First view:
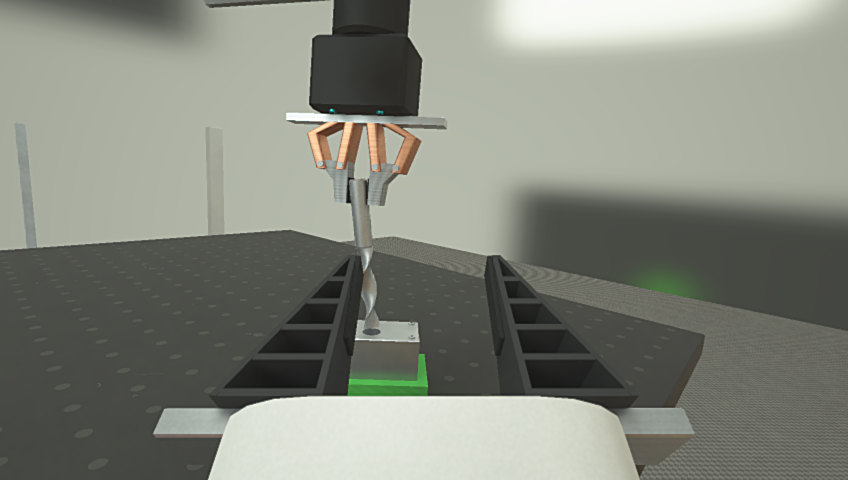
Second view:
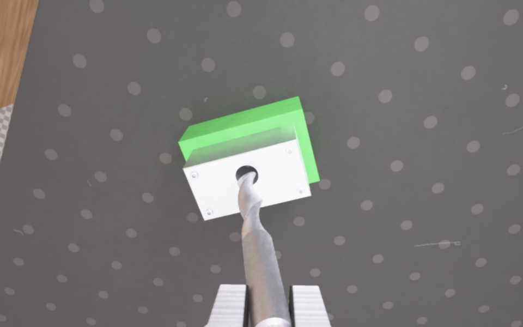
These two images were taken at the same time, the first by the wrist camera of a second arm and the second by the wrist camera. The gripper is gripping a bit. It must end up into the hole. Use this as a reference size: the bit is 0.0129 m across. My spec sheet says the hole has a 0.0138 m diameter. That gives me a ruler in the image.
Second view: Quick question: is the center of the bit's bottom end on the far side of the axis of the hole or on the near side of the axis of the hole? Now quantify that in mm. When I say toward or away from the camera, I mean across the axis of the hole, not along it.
0.0 mm
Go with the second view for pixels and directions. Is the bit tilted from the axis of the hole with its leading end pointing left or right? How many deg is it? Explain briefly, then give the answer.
Leading end at (246, 178)
50 mm back along its center line: (254, 227)
If it were straight, that would be at (239, 227)
The difference has a component of 14.8 px right
At about 2.19 px/mm, that's 14.8 / 2.19 = 6.8 mm
Its tail end leans asin(6.8 / 50) = 8° that way, so its leading end points left
Final answer: left, 8°
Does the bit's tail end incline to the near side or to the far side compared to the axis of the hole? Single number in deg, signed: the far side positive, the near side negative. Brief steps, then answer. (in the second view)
Leading end at (246, 178)
50 mm back along its center line: (254, 227)
If it were straight, that would be at (239, 227)
The difference has a component of 2.3 px to the near side
At about 1.83 px/mm, that's 2.3 / 1.83 = 1.3 mm
Its tail end leans asin(1.3 / 50) = 1° that way, so its leading end points to the far side
Final answer: -1
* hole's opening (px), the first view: (371, 331)
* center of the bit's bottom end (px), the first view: (372, 326)
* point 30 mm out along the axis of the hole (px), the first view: (373, 293)
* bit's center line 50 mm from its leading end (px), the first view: (365, 261)
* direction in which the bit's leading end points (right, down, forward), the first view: [0.07, 0.99, 0.14]
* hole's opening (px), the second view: (247, 175)
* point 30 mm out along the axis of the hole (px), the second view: (243, 201)
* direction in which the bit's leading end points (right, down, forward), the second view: [-0.11, -0.41, 0.90]
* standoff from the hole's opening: 3.9 mm
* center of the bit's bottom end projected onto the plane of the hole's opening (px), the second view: (246, 175)
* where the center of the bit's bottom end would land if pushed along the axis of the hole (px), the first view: (371, 331)
